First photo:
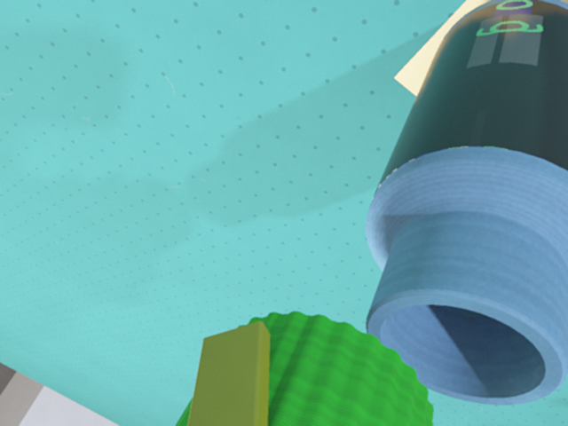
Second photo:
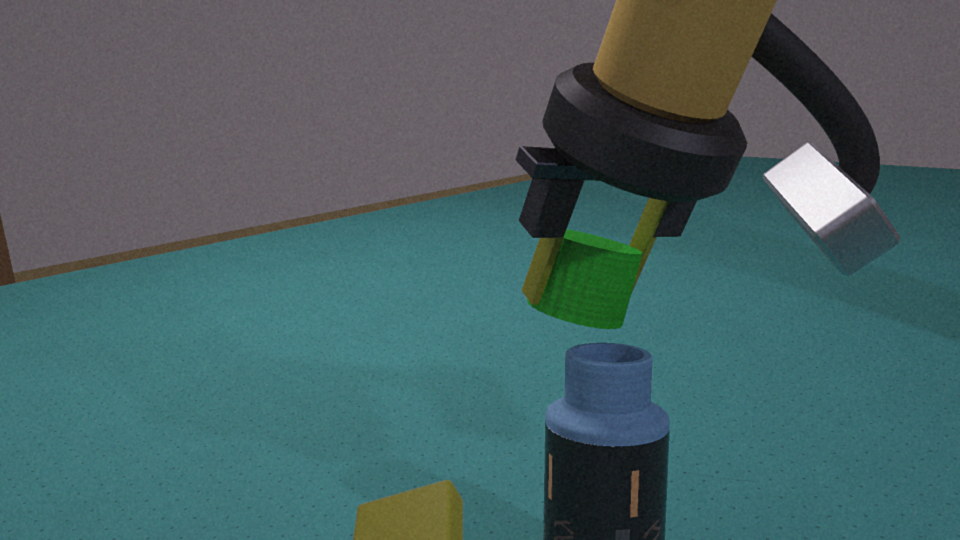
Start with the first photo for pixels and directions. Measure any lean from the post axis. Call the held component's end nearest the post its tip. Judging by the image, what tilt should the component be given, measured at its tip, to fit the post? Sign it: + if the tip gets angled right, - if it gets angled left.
3°
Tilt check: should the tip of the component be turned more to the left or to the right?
right
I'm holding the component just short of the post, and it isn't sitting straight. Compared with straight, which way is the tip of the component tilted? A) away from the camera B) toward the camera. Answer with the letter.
A
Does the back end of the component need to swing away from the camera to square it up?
Yes
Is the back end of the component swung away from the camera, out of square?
No
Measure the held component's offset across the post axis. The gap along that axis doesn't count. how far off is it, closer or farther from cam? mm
farther, 9 mm
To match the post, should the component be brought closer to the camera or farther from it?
Closer
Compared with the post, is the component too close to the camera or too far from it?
Too far
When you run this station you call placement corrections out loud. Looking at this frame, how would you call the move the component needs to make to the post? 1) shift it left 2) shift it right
2
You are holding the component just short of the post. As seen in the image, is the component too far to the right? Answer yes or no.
No
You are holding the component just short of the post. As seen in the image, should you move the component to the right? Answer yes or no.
Yes
